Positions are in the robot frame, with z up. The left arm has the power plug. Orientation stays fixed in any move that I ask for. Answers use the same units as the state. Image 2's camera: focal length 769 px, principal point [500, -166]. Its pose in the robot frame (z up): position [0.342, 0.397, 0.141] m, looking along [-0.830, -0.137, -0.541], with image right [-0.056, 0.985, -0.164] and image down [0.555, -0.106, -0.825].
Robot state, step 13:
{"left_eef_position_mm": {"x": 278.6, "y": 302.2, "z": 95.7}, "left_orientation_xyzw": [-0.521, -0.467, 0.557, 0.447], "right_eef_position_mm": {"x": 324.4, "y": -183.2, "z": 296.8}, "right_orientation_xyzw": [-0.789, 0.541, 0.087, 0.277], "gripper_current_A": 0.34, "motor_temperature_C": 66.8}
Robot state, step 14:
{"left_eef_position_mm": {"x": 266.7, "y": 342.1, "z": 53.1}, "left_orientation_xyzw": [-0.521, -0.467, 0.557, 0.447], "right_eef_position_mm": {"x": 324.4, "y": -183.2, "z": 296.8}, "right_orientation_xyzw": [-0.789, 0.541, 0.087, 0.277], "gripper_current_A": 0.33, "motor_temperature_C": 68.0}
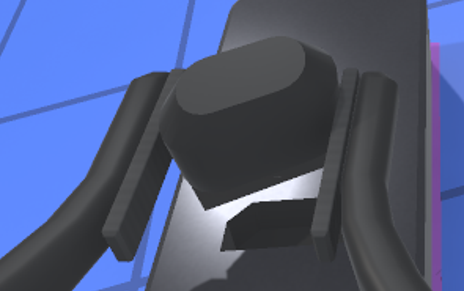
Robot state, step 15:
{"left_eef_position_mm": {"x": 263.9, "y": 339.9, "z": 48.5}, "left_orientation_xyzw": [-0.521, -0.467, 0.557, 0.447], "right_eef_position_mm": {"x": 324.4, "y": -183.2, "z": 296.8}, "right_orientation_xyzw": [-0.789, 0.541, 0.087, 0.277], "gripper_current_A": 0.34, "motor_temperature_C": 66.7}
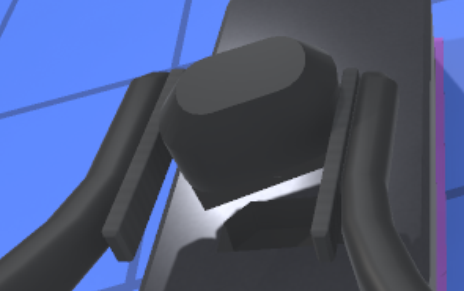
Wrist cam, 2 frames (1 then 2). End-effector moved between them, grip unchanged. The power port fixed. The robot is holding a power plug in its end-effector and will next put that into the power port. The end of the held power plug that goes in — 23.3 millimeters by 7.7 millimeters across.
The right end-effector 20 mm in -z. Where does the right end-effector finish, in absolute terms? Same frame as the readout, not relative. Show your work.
Now at {"x": 324.4, "y": -183.2, "z": 296.8}
Move by {"x": 0.0, "y": 0.0, "z": -20.0}
x: 324.4 + 0.0 = 324.4
y: -183.2 + 0.0 = -183.2
z: 296.8 - 20.0 = 276.8
=> {"x": 324.4, "y": -183.2, "z": 276.8}
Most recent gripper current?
0.34 A
